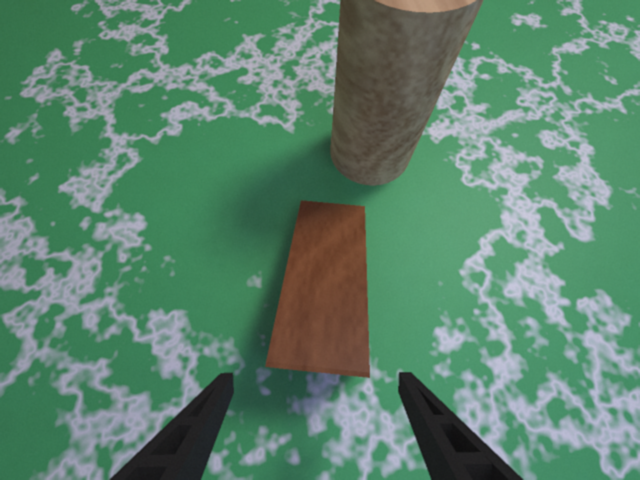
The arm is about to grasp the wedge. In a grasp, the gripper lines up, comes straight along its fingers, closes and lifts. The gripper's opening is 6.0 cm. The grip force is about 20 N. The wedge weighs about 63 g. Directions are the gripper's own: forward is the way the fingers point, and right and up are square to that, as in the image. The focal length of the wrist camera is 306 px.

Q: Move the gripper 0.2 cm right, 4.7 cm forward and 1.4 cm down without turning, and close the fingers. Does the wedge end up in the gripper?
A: Yes

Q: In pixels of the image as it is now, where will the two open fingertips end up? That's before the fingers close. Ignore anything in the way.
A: (262, 353) and (377, 352)
